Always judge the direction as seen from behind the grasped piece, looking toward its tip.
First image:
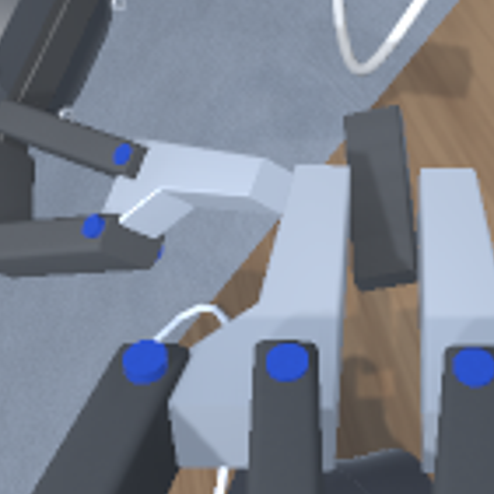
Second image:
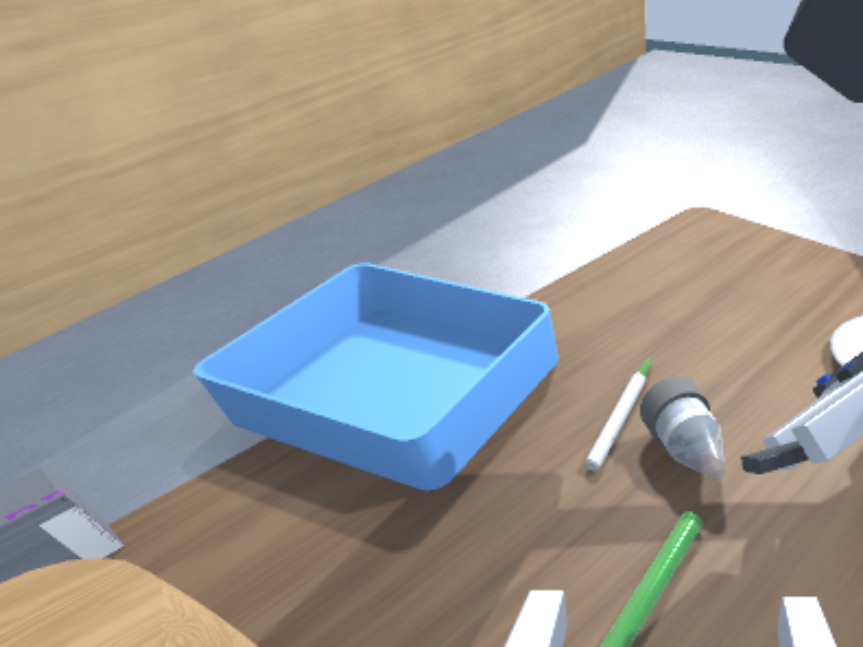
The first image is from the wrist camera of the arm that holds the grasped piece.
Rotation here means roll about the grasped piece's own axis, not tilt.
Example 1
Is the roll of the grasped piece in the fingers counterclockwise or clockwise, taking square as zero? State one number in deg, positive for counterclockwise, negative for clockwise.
14.2
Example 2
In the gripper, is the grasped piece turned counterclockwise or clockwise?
counterclockwise
